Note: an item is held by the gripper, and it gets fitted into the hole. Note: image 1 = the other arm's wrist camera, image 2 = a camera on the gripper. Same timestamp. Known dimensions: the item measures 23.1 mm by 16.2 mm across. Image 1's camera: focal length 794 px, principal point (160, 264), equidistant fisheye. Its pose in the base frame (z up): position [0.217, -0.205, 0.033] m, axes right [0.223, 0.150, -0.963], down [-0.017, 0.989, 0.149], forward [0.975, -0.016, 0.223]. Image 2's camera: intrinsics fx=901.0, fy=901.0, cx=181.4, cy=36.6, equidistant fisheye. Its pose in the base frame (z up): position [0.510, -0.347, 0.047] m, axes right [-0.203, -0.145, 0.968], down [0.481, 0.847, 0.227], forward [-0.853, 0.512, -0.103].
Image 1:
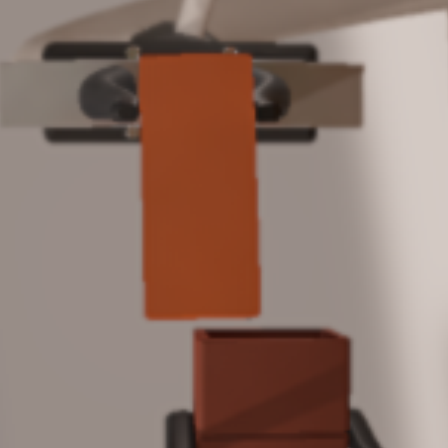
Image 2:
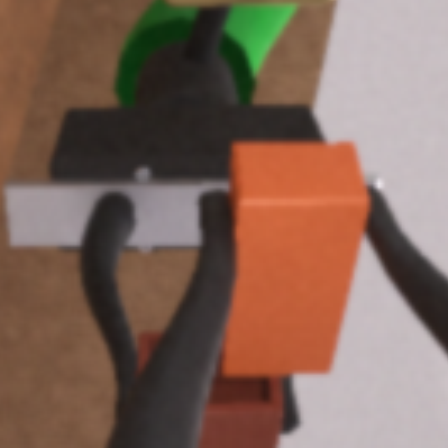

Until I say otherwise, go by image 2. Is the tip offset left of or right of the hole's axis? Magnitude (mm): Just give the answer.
14.0 mm right
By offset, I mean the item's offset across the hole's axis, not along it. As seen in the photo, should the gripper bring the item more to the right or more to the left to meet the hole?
It should bring it more to the left.
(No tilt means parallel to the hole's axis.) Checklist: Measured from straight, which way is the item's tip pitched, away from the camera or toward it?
The tip is pitched 5° away from the camera.
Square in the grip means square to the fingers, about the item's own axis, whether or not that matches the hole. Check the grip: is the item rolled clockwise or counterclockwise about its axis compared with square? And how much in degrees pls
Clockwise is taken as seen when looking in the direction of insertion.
0°
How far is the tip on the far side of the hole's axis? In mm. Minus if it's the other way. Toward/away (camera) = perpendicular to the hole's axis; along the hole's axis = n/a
4.7
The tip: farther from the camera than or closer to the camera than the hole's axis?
farther
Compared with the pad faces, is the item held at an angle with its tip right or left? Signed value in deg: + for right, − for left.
-1
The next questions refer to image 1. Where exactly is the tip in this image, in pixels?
(200, 319)
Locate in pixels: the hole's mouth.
(268, 333)
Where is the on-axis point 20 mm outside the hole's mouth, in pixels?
(269, 237)
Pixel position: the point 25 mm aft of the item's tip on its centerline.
(198, 198)
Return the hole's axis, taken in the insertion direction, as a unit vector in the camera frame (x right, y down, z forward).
[0.00, 1.00, 0.02]
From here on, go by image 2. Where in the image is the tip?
(273, 347)
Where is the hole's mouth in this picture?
(208, 369)
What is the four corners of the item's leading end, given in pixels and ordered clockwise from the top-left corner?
(223, 322), (317, 320), (325, 372), (226, 375)
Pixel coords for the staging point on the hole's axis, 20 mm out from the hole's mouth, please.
(209, 308)
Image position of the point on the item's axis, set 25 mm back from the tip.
(284, 275)
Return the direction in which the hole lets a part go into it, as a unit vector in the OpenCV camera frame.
[0.01, 0.87, 0.49]
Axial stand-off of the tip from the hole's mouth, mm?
3.2 mm
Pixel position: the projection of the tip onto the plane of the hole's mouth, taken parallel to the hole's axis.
(272, 356)
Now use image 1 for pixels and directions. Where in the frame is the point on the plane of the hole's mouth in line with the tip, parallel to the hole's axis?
(200, 335)
